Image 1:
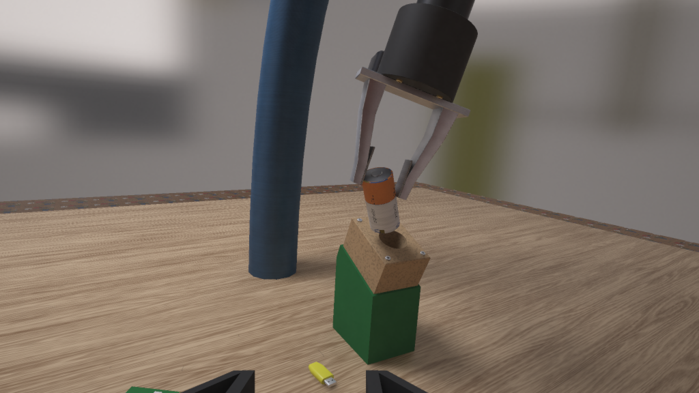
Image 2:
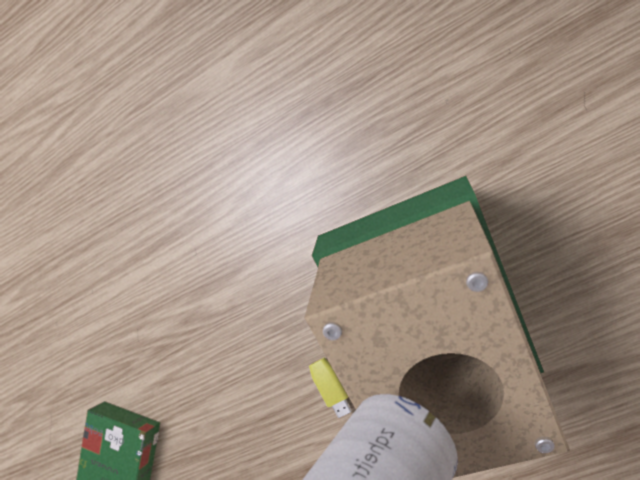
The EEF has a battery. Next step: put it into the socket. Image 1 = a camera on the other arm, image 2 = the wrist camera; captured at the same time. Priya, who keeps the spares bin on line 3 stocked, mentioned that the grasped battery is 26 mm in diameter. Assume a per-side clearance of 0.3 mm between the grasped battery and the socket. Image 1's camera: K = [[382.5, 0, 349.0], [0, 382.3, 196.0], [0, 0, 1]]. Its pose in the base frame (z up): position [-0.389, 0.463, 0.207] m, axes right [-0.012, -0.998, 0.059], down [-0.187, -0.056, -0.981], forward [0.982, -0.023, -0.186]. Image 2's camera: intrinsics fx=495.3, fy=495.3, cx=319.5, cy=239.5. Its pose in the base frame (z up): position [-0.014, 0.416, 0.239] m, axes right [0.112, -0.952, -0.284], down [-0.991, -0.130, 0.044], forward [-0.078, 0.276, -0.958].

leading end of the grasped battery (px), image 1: (384, 224)
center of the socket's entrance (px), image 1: (393, 238)
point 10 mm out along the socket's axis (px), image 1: (396, 230)
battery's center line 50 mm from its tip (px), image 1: (376, 174)
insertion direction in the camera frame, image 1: [-0.24, 0.83, 0.50]
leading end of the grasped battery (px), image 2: (403, 440)
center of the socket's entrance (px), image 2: (450, 395)
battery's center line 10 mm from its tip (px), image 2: (385, 470)
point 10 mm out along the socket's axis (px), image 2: (455, 423)
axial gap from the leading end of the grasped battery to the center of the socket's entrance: 15 mm
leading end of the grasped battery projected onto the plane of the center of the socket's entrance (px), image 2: (402, 397)
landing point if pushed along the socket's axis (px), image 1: (380, 237)
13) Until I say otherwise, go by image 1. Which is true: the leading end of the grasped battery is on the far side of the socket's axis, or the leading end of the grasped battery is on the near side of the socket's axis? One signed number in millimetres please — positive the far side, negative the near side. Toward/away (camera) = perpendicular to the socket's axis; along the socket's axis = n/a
-6
